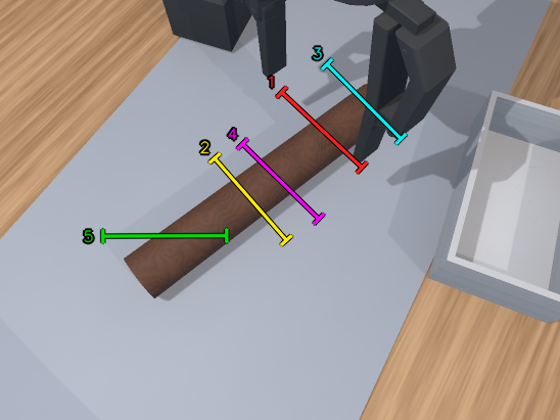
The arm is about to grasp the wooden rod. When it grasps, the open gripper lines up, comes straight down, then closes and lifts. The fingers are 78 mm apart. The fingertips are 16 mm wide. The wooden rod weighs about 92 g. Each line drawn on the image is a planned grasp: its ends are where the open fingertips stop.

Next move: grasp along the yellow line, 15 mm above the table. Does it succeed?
Yes.
